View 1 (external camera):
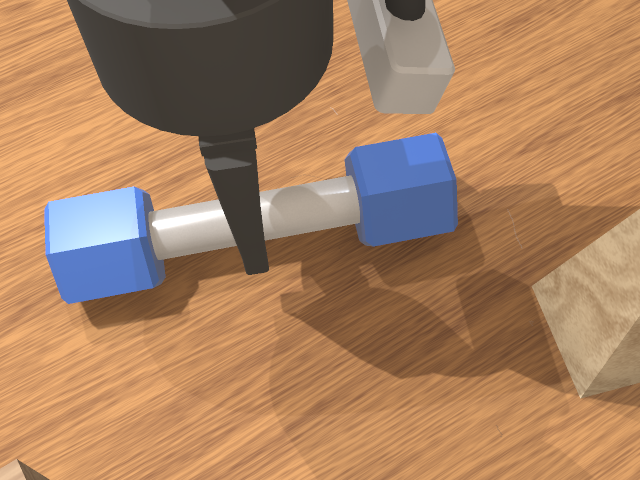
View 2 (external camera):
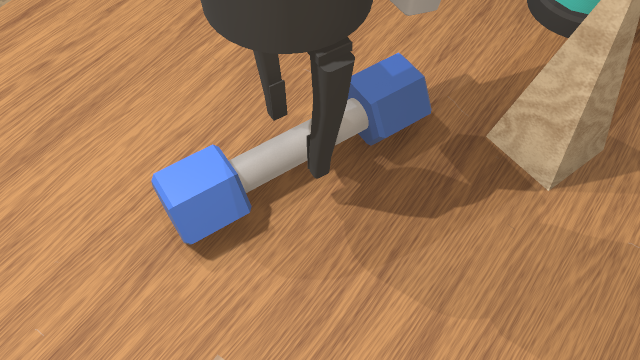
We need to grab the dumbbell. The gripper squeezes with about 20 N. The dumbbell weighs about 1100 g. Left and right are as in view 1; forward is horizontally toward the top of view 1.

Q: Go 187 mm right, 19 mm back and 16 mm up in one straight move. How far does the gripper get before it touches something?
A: About 49 mm
